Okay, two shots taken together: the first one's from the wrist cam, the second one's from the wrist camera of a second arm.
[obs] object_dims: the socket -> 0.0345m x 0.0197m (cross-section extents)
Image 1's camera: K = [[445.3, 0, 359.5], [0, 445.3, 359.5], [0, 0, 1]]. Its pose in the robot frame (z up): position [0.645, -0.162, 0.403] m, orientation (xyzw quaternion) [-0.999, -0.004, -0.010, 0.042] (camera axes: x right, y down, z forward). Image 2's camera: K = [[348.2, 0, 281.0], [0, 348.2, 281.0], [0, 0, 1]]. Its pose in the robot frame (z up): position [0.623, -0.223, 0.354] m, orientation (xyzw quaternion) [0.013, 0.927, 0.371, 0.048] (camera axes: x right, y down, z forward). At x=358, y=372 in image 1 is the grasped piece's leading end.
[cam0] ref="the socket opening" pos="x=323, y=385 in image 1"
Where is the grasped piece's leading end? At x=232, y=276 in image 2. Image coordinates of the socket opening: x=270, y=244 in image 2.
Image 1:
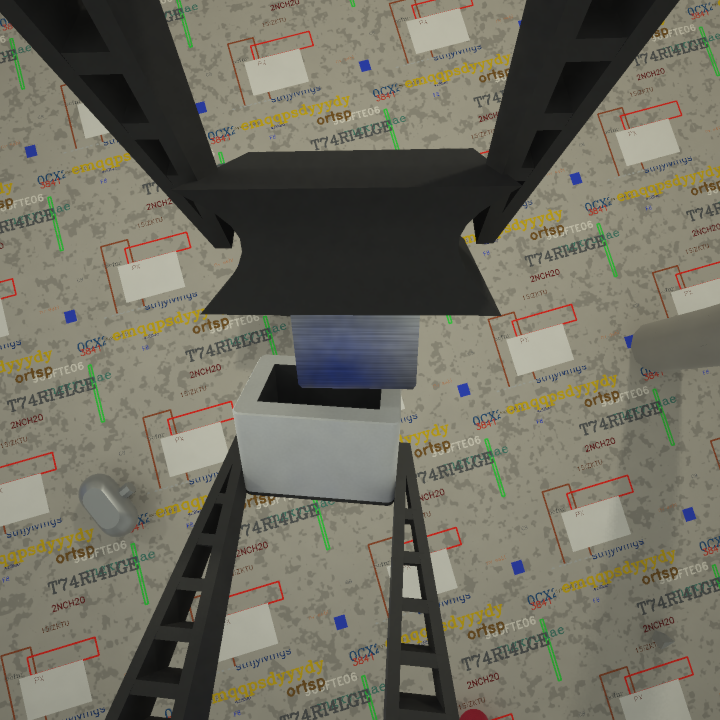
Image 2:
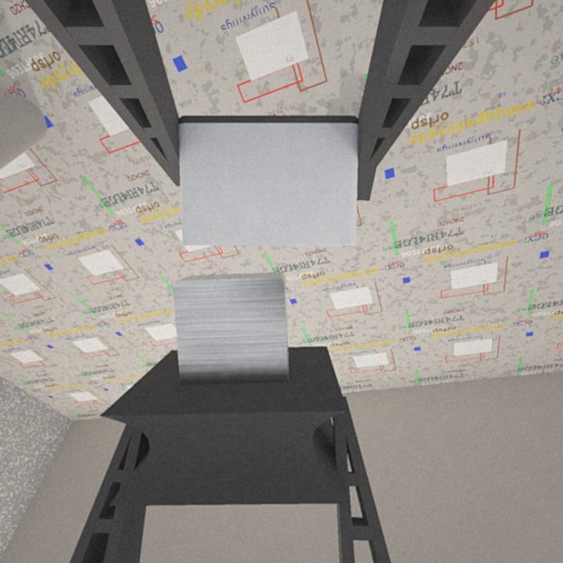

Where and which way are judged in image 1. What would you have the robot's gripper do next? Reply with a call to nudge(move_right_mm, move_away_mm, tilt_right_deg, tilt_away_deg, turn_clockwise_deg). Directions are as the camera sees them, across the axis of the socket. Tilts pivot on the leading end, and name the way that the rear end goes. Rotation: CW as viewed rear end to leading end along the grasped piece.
nudge(-10.0, 7.2, 2, 0, 2)

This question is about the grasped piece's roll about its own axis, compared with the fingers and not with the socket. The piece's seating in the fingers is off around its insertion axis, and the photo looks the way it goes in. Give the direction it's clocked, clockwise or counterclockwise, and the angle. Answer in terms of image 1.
clockwise, 2°

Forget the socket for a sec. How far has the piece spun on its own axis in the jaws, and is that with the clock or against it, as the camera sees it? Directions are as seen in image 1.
2 degrees with the clock

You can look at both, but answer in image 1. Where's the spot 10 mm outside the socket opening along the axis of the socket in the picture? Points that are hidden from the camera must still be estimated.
x=322, y=356

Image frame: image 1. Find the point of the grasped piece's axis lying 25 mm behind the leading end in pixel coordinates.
x=356, y=287

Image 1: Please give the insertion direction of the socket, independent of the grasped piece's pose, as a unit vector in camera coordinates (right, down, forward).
[-0.02, 0.85, 0.53]

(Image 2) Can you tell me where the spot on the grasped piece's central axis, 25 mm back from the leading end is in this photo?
x=237, y=358

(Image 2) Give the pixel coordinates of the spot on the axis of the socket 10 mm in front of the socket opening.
x=270, y=277

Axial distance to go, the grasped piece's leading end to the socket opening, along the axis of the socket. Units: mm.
9.0 mm

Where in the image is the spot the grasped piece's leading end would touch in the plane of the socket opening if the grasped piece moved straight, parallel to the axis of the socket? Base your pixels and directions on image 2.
x=232, y=245

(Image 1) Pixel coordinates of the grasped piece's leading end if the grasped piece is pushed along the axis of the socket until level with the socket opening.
x=358, y=399
